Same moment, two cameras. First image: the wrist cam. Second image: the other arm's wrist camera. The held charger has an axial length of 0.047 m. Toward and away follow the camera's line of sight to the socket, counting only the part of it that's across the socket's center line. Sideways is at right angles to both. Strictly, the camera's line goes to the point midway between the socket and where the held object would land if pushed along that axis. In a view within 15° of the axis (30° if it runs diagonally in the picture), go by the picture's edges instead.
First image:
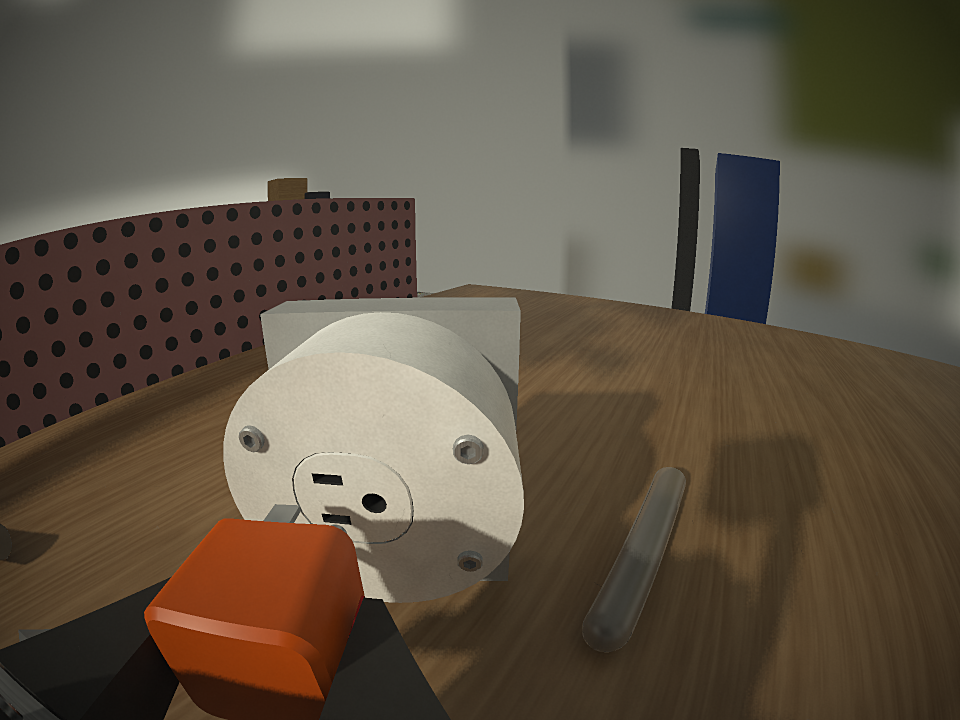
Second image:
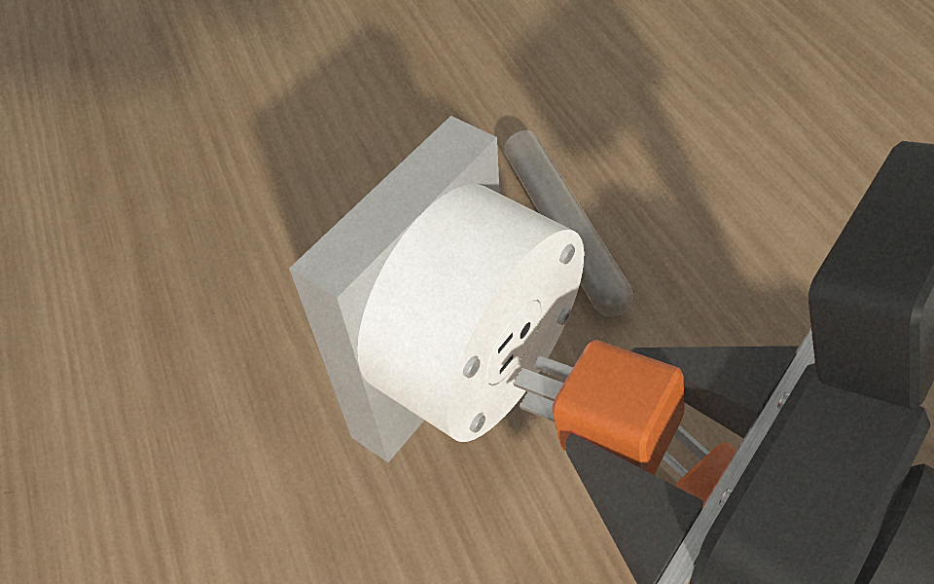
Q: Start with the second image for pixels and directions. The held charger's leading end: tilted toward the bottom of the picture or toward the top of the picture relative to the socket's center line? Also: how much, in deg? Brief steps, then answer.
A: Leading end at [528, 375]
30 mm back along its center line: [614, 408]
If it were straight, that would be at [609, 423]
The difference has a component of 16.0 px toward the top of the picture
At about 3.29 px/mm, that's 16.0 / 3.29 = 4.9 mm
Its tail end leans asin(4.9 / 30) = 9° that way, so its leading end points toward the bottom of the picture
=> 9° down

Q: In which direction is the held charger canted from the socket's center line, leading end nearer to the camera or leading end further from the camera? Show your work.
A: If it were straight, the held charger would be seen about 73° from end-on
It's seen about 67° from end-on
Its tail end leans 73 - 67 = 6° nearer to the camera, so its leading end points further from the camera
=> further

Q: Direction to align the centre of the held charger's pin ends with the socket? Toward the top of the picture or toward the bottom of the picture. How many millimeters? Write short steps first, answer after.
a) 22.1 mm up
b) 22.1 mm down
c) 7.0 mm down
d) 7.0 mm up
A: Leading end at [528, 375], socket at [515, 342]
Gap along the axis ≈ 10.0 mm
Pushed straight in, it lands at [502, 360]
Its miss has a component of 21.6 px toward the bottom of the picture
Scale that way ≈ 3.08 px/mm
Offset = 21.6 / 3.08 = 7.0 mm
=> d

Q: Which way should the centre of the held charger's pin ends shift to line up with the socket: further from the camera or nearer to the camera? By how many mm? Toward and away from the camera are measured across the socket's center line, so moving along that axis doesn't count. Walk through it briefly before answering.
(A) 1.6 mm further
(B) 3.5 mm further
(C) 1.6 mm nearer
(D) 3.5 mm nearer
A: The second image: leading end at [528, 375], socket at [515, 342]
The first image: leading end at [313, 530], socket at [351, 501]
Let g be the gap along the axis, d the offset away from the second image's camera, and s the offset downward in the second image
s ≈ 7.0 mm
In the second image it looks 8.9 mm out along the axis: 0.95 g + 0.32 d = 8.9
In the first image it looks -5.4 mm across the axis (right is positive): 0.81 d - 0.59 s = -5.4
Solving: g = 9.9 mm, d = -1.6 mm
=> A
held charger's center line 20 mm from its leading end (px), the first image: [288, 584]
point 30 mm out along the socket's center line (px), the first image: [312, 594]
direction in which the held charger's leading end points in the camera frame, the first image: [-0.08, -0.17, 0.98]
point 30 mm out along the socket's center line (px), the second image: [593, 388]
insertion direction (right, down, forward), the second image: [-0.80, -0.45, 0.39]
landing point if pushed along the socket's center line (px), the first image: [326, 504]
